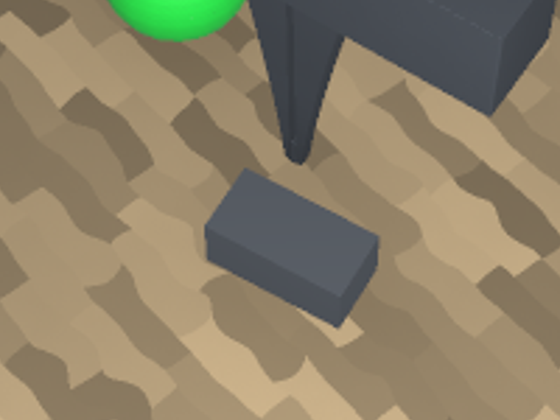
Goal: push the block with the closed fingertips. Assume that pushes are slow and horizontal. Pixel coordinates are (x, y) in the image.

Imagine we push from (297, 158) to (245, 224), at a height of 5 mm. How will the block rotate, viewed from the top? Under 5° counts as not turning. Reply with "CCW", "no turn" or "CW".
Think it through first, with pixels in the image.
In the image, it goes mostly down.
The center of mass is at (291, 248). Projected to the push's height, it's at (291, 258).
The push's line passes left of the center of mass.
Pushing down, left of the center of mass, turns it counterclockwise.
Answer: CCW
